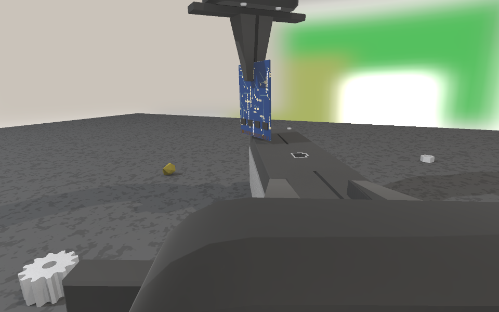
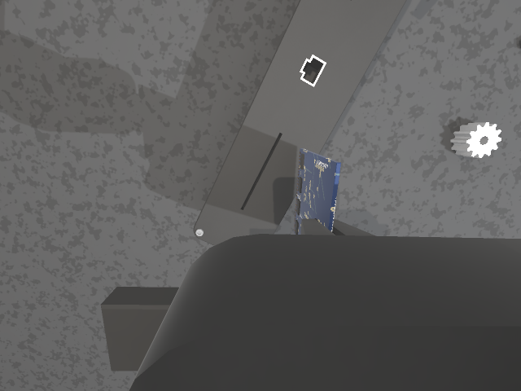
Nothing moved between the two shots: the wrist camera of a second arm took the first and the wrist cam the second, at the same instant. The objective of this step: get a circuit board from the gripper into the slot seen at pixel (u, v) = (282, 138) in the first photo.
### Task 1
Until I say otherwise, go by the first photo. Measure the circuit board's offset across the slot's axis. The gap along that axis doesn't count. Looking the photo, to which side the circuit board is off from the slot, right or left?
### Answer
Left
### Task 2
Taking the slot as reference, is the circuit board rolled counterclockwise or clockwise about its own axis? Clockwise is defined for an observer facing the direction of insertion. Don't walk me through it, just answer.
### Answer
counterclockwise
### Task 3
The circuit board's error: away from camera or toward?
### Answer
Toward the camera.
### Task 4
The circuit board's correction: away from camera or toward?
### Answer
Away from the camera.
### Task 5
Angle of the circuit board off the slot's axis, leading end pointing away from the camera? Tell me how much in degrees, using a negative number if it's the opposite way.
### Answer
0
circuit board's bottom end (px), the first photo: [254, 136]
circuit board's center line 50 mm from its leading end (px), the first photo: [253, 84]
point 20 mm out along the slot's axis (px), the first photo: [282, 118]
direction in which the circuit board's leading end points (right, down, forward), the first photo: [0.03, 0.97, 0.24]
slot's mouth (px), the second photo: [260, 173]
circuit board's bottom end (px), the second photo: [297, 191]
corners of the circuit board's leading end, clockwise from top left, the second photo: [299, 149], [302, 149], [295, 230], [293, 230]
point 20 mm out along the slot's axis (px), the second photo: [261, 179]
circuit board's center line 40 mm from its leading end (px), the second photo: [311, 212]
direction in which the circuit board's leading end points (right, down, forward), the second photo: [-0.02, -0.27, 0.96]
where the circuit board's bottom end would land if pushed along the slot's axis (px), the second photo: [296, 190]
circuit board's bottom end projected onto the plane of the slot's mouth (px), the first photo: [254, 139]
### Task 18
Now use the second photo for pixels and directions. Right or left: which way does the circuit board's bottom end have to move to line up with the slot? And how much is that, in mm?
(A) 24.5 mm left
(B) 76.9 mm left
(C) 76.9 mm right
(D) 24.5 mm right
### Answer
A
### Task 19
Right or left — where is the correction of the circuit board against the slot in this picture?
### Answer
Left
